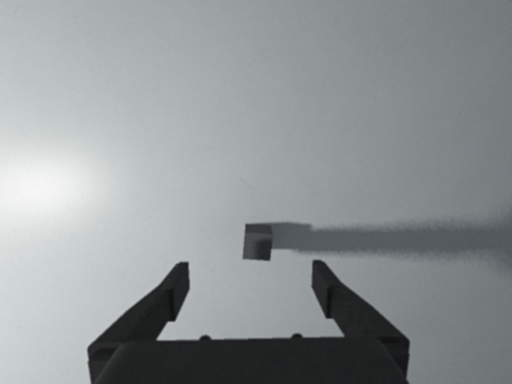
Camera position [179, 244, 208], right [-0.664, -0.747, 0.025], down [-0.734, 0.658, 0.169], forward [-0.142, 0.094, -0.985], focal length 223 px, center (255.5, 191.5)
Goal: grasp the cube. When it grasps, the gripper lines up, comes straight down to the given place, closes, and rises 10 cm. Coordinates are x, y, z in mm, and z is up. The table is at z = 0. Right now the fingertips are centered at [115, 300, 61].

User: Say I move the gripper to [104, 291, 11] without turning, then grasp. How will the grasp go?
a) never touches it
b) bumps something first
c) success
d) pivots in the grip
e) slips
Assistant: c

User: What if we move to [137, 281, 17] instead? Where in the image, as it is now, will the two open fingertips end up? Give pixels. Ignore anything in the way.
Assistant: [201, 218] and [299, 217]

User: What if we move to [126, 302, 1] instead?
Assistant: [197, 235] and [286, 234]

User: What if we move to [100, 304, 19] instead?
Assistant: [211, 264] and [306, 263]

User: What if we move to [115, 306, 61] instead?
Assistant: [184, 279] and [305, 278]
